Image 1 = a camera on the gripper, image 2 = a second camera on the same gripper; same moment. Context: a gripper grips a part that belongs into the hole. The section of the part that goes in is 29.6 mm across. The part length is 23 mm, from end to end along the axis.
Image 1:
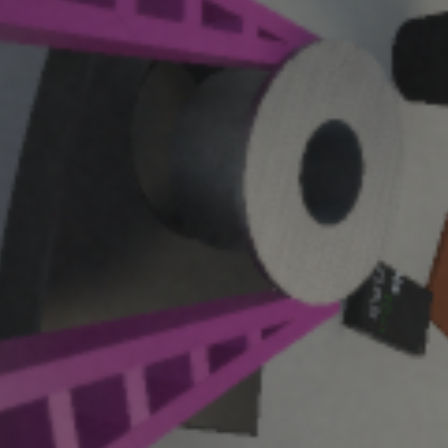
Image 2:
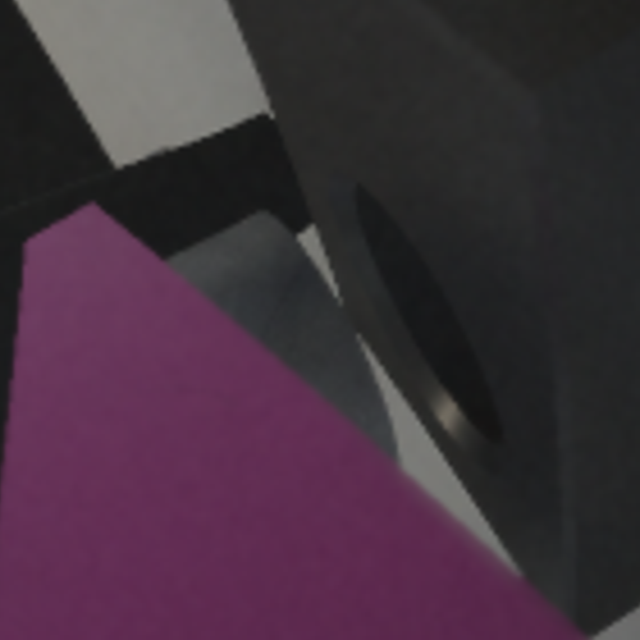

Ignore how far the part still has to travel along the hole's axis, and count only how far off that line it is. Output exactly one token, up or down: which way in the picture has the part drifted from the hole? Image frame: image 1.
down
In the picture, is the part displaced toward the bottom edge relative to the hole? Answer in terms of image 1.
Yes
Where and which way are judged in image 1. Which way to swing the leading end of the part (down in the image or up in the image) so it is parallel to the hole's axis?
Down
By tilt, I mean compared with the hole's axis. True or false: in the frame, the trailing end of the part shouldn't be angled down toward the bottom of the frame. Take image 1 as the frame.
True
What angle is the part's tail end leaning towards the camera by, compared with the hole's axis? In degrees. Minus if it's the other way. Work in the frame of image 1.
2.8
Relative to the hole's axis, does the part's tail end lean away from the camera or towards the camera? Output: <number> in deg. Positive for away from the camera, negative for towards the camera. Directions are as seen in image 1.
-2.8
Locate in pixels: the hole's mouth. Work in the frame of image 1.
(199, 137)
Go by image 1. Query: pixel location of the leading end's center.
(233, 159)
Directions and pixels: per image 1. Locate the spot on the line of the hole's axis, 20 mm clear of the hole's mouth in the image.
(282, 136)
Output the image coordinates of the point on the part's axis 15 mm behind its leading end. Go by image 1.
(295, 168)
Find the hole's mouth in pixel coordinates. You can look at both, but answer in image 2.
(415, 324)
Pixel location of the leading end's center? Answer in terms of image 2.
(324, 351)
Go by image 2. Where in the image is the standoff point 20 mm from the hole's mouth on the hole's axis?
(243, 425)
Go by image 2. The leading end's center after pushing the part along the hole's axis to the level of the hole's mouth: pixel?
(409, 300)
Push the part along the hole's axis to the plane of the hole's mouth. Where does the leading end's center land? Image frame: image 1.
(194, 159)
